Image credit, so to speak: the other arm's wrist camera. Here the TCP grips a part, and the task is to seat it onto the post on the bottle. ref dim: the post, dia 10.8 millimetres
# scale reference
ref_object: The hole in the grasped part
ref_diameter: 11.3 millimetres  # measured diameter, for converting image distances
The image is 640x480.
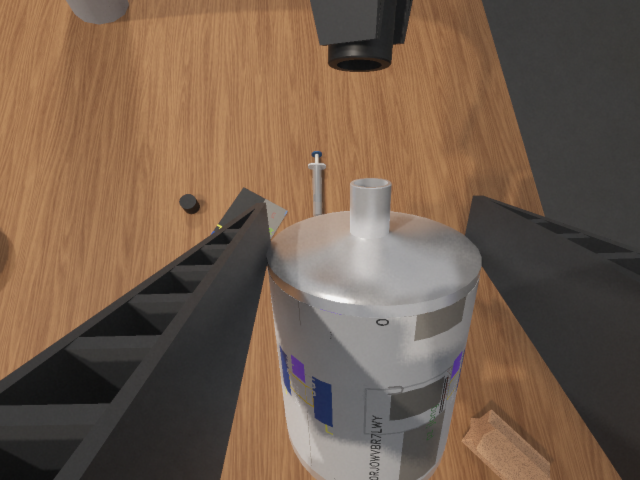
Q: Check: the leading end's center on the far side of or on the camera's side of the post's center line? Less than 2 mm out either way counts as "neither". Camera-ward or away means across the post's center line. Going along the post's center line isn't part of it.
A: far side
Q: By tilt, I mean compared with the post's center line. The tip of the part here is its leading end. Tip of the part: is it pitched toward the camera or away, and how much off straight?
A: Toward, 8°
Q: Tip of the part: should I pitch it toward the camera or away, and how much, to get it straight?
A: Away, 8°
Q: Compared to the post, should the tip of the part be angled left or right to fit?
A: Right.
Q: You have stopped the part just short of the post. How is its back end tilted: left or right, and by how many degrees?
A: Right, 3°
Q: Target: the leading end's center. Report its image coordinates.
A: (359, 65)
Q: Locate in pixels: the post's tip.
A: (370, 182)
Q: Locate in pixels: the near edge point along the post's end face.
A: (371, 188)
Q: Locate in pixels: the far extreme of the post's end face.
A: (370, 177)
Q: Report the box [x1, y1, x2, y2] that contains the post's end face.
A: [350, 177, 391, 188]
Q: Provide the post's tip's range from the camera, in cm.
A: 8.4 cm
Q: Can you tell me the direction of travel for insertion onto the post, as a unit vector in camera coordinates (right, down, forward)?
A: [0.04, 0.91, 0.41]
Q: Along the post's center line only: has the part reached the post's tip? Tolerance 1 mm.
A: no
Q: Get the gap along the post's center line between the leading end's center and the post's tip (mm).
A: 27.7
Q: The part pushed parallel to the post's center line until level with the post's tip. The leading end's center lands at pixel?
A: (357, 174)
